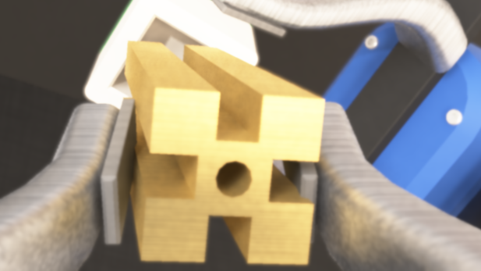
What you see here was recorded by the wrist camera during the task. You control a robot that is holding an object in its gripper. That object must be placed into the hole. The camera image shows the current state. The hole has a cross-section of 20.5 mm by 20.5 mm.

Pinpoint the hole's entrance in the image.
[170, 75]
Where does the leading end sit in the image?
[168, 88]
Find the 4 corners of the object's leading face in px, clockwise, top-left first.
[127, 40], [216, 47], [208, 135], [120, 130]
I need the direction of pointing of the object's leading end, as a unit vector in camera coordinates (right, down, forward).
[-0.17, -0.09, 0.98]
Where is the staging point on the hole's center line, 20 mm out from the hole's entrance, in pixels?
[165, 112]
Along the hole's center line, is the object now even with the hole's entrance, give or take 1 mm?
no
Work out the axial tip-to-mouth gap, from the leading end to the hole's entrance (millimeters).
7.5 mm
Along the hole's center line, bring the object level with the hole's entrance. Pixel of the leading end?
[170, 75]
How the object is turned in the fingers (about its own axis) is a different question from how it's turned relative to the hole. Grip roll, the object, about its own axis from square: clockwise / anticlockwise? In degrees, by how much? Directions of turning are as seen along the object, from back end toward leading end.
clockwise, 5°
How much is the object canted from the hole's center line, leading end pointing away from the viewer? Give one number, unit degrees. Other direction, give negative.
16
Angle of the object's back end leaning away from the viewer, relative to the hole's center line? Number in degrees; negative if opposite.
-16
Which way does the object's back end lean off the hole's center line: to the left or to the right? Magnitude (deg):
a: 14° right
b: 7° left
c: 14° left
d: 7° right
d
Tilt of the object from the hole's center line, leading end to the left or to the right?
left
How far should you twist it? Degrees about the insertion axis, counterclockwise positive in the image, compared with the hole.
-26
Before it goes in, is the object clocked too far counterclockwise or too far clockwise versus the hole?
counterclockwise
